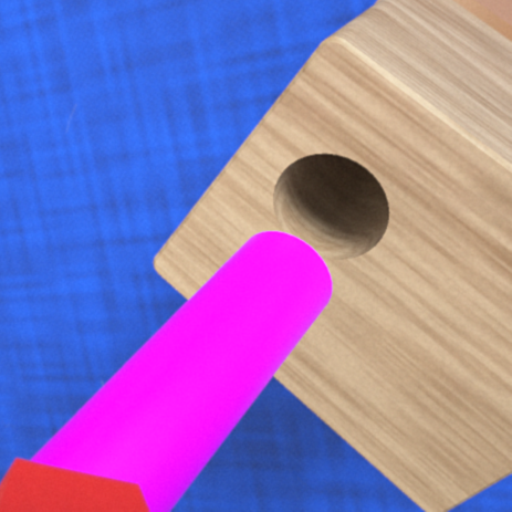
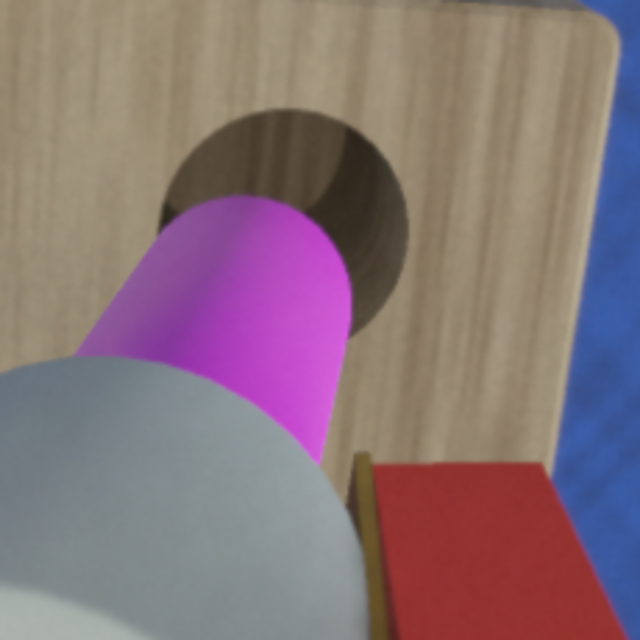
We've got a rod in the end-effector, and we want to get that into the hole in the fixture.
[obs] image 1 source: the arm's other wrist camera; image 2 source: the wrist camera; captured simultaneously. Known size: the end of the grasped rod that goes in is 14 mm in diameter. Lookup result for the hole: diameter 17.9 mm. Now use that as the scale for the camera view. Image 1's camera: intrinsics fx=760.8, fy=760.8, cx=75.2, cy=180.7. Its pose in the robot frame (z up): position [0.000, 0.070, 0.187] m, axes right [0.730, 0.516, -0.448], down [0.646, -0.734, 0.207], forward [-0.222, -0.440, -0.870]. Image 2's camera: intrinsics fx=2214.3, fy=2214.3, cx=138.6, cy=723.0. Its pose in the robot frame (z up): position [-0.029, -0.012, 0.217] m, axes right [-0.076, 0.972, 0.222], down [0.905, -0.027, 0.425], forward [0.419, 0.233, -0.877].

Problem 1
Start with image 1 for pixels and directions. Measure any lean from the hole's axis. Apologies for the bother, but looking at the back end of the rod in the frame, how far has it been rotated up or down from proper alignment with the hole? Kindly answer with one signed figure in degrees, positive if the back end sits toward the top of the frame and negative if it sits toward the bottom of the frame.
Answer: -7°

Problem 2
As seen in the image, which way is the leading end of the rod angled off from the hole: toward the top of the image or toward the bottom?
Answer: top

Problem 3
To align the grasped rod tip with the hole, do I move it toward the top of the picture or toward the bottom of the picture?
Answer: up

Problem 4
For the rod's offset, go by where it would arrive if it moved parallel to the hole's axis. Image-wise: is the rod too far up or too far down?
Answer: Too far down

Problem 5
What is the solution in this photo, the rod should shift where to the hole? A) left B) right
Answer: B

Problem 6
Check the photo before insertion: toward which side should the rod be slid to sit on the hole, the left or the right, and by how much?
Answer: The right, 1.0 mm

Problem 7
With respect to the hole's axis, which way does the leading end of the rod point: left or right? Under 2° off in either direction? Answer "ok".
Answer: right
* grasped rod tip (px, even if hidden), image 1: [286, 271]
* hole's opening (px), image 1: [328, 207]
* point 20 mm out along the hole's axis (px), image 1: [286, 262]
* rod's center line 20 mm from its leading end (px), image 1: [216, 352]
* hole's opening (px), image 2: [283, 237]
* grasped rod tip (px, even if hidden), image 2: [243, 304]
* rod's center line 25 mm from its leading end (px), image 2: [201, 398]
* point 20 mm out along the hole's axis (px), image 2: [310, 308]
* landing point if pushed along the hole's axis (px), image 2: [227, 248]
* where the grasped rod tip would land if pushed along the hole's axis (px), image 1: [319, 228]
